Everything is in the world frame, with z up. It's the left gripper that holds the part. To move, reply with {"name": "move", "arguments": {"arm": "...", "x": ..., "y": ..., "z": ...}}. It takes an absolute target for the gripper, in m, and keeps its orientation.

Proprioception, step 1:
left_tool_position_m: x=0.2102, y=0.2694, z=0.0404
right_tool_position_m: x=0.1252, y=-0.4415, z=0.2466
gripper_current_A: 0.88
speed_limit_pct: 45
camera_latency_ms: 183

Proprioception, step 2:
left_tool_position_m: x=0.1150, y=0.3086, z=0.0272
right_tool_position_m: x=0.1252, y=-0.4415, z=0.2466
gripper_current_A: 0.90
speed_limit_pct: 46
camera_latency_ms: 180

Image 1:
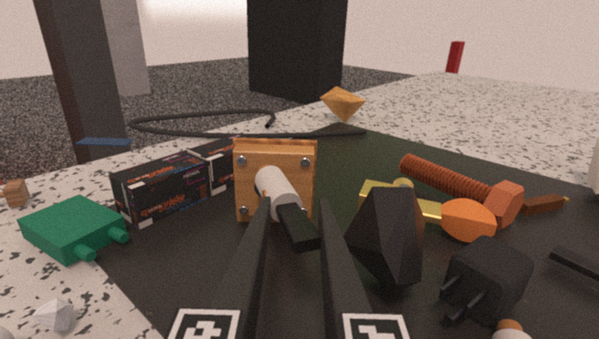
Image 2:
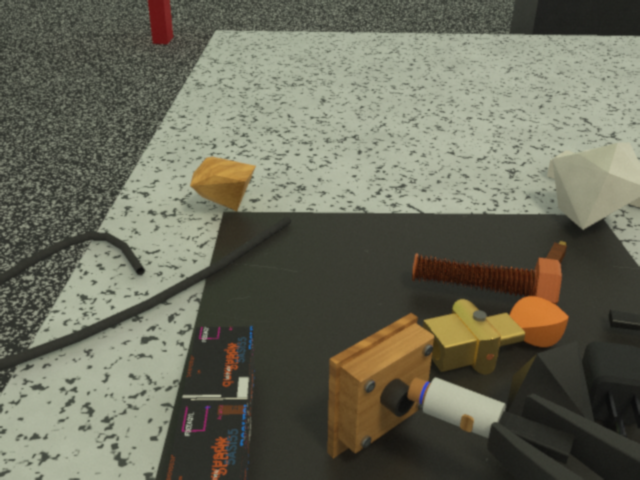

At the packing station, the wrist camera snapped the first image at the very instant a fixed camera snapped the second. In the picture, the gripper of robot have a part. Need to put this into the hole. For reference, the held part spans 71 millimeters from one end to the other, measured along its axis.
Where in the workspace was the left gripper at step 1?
x=0.2102, y=0.2694, z=0.0404

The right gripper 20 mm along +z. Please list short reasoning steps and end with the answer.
Now at x=0.1252, y=-0.4415, z=0.2466
Move by x=0.0000, y=0.0000, z=0.0200
x: 0.1252 + 0.0000 = 0.1252
y: -0.4415 + 0.0000 = -0.4415
z: 0.2466 + 0.0200 = 0.2666
Answer: {"name": "move", "arguments": {"arm": "right", "x": 0.1252, "y": -0.4415, "z": 0.2666}}
